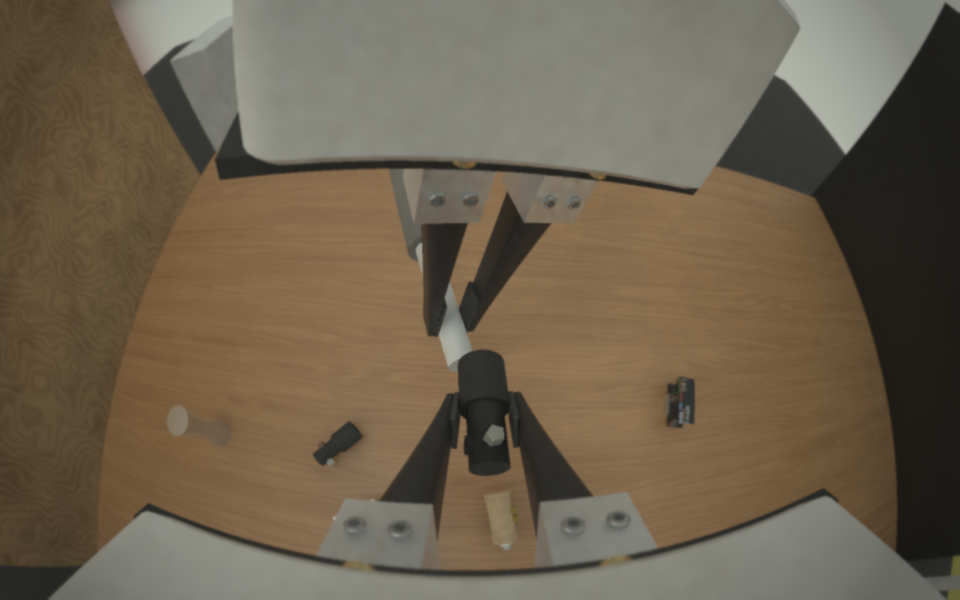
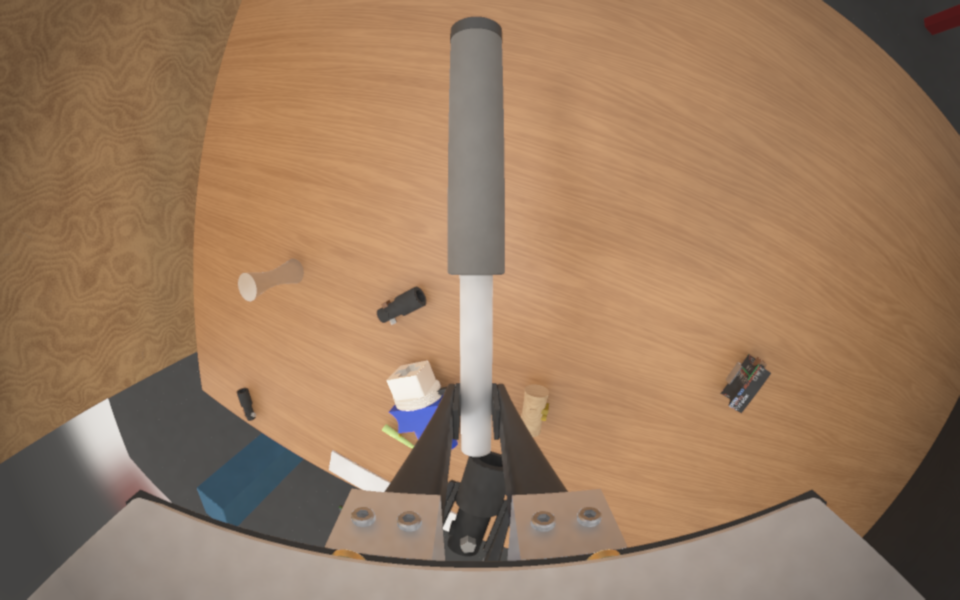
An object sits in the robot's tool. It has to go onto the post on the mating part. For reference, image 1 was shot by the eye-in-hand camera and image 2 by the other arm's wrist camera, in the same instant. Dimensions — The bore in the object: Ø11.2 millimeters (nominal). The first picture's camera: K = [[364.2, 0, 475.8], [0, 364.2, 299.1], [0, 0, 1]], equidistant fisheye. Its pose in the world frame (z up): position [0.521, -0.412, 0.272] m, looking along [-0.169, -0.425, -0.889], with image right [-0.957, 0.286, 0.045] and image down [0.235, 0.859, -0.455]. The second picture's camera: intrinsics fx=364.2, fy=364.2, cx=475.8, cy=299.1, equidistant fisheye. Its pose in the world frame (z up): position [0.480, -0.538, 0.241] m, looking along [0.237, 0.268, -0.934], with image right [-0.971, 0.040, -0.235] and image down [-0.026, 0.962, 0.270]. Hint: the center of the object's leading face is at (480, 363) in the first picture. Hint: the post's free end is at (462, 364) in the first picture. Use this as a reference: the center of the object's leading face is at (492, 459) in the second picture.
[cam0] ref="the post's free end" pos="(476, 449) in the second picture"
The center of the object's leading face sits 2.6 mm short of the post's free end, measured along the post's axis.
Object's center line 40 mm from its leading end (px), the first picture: (489, 463)
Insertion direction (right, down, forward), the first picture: [-0.29, -0.77, 0.57]
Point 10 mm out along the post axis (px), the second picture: (476, 471)
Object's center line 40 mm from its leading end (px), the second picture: (464, 543)
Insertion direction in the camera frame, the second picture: [0.00, -0.99, -0.11]
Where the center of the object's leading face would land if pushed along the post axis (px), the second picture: (492, 453)
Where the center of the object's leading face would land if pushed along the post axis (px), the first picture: (478, 357)

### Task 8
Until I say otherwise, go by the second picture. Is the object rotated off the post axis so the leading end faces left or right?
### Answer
Right

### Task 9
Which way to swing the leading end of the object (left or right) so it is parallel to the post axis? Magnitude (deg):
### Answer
Left, 15°

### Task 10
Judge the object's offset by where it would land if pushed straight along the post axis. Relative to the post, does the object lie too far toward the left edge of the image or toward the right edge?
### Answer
It lies too far toward the right edge.

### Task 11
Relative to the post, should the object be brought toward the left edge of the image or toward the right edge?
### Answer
It should be brought toward the left edge.

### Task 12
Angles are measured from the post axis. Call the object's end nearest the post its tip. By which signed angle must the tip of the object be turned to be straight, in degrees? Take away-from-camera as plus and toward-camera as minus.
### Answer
-8°

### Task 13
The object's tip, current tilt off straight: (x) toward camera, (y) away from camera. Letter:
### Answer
y

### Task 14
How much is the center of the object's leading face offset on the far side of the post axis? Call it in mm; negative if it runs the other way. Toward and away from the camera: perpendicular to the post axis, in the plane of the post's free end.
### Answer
-3.4

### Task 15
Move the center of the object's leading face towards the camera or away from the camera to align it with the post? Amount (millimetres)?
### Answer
Away, 3.4 mm

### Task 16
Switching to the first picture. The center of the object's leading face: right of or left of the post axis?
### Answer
Right
